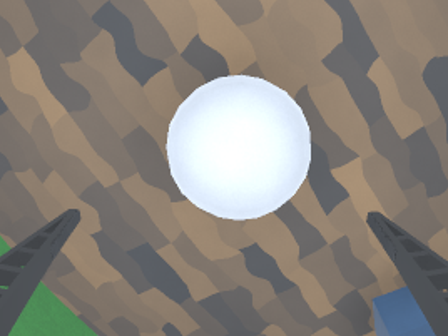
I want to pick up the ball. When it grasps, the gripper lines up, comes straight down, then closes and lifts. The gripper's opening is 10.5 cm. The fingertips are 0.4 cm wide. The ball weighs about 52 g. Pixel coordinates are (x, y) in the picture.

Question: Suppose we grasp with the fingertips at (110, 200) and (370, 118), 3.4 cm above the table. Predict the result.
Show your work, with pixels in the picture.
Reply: Way in: clear.
The fingers overlap it by 2.1 cm from their tips.
Width at the pads: 5.2 cm
Once gripped, the pads press on it about 15° from head-on.
Weight: about 52 g
Center of mass: (239, 147), 0.3 cm horizontally from the middle of where it's gripped
The pads can hold that.
Answer: It's held firmly, and lifts cleanly.
